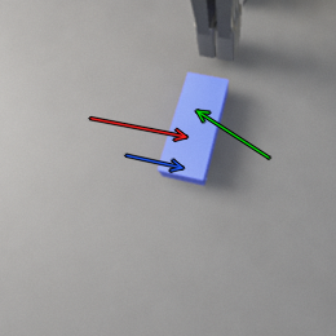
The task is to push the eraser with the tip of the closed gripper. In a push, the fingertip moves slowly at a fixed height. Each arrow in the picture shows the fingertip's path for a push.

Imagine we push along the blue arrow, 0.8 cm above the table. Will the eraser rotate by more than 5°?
Yes
